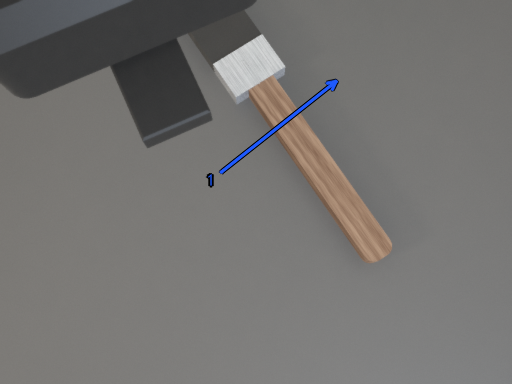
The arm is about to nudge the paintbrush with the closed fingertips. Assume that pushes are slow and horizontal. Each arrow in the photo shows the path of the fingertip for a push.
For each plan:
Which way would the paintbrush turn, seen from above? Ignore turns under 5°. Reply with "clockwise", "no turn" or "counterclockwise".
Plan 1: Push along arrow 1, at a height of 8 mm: counterclockwise
